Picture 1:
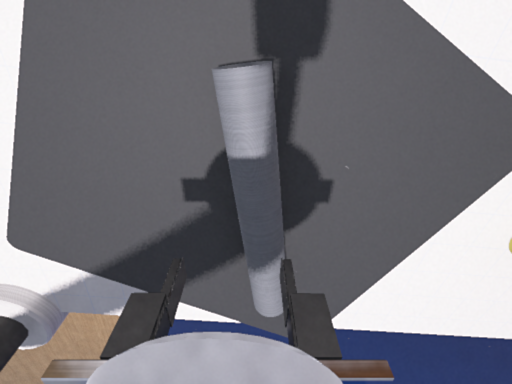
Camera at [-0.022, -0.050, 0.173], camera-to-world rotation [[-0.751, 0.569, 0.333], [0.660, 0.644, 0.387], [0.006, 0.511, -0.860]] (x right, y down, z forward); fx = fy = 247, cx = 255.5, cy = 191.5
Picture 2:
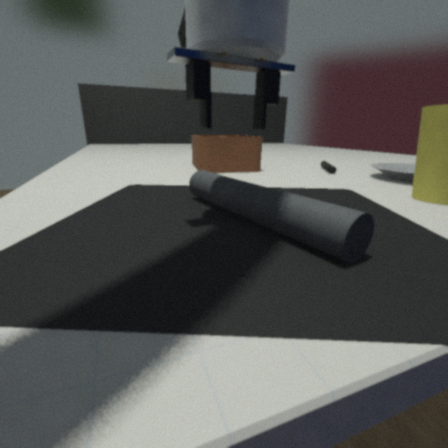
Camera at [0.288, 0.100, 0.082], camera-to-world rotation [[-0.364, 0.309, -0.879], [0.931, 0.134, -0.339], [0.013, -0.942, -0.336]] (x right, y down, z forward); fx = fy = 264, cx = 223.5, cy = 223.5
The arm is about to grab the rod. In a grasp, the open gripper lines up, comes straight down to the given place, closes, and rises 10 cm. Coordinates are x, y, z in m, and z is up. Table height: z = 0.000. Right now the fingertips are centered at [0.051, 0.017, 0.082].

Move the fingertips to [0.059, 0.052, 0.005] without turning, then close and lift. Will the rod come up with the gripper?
Yes.
